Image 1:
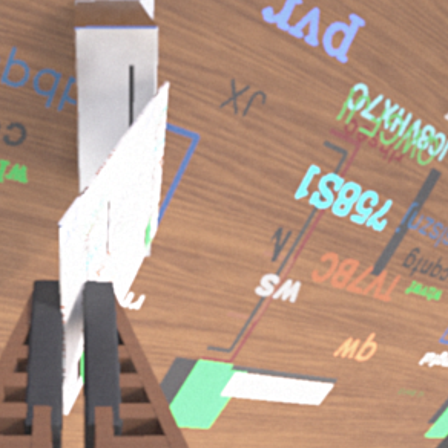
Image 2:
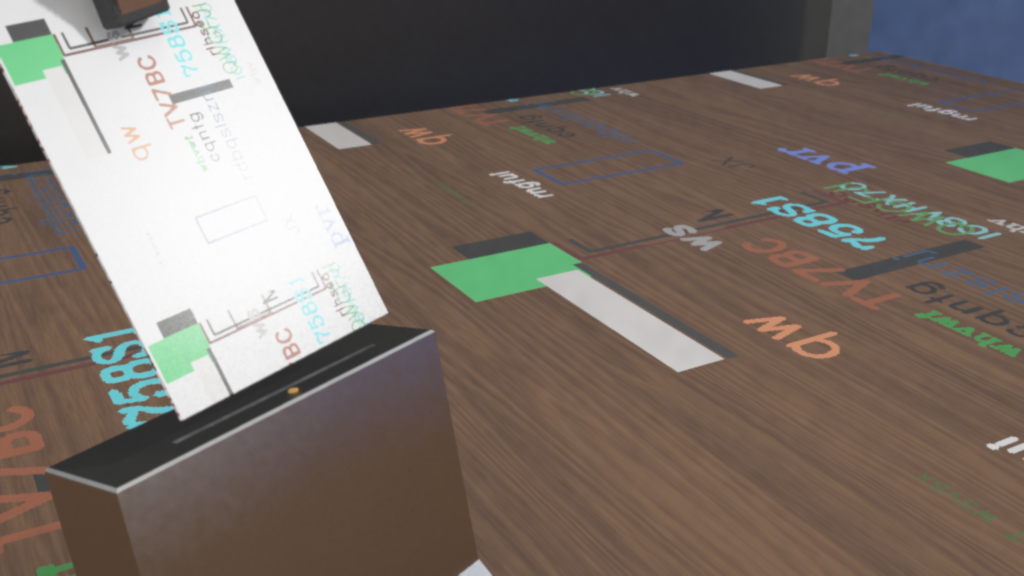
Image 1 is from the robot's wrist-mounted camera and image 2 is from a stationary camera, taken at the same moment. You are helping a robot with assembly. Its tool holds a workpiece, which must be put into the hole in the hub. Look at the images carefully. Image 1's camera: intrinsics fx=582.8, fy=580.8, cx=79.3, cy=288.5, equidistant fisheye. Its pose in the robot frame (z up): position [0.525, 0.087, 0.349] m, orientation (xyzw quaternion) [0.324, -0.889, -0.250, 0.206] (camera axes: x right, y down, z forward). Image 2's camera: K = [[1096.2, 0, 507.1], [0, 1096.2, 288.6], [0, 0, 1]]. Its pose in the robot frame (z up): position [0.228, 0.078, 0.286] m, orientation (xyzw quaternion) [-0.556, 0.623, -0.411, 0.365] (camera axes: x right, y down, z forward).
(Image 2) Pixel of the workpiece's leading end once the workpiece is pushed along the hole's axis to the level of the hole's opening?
(301, 398)

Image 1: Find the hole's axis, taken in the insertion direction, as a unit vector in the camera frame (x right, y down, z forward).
[0.00, -0.59, 0.80]

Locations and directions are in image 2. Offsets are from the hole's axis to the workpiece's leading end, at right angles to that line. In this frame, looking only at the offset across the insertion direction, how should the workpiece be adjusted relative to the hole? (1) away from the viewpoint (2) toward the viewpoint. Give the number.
1

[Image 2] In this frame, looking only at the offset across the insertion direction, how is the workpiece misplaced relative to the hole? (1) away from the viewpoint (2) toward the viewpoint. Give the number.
2

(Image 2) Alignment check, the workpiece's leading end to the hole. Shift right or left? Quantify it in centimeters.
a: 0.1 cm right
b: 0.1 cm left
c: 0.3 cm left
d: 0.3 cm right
c

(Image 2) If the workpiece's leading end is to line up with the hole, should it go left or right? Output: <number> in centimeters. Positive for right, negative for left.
-0.3

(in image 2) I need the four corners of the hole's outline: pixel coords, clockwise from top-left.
(175, 440), (368, 345), (373, 346), (179, 441)

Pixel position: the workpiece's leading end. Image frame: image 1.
(160, 160)

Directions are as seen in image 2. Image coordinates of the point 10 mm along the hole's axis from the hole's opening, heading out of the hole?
(272, 345)

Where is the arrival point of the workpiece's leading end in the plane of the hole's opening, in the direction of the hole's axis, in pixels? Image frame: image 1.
(157, 150)

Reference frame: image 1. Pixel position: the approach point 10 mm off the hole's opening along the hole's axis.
(133, 155)

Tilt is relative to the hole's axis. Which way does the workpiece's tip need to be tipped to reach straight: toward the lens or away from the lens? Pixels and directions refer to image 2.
Away from the lens, by 15°.

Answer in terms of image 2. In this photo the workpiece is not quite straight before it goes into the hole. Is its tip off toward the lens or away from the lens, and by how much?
Toward the lens, 15°

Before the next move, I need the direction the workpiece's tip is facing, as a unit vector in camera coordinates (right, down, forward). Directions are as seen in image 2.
[0.44, 0.90, 0.06]

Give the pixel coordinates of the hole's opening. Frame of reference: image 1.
(130, 144)

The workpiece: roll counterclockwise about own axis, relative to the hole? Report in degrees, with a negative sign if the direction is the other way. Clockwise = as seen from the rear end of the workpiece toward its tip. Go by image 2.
-2

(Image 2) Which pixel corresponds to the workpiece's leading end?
(293, 362)

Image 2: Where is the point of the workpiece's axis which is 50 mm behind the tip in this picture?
(180, 139)

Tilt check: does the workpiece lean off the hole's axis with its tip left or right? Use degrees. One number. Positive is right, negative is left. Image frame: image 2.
13

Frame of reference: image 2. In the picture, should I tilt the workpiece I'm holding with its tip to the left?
Yes

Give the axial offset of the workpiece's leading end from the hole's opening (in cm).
0.8 cm

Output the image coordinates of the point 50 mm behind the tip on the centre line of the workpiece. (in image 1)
(114, 241)

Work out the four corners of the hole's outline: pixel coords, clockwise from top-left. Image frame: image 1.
(129, 67), (134, 67), (131, 213), (127, 213)

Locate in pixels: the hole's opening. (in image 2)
(282, 389)
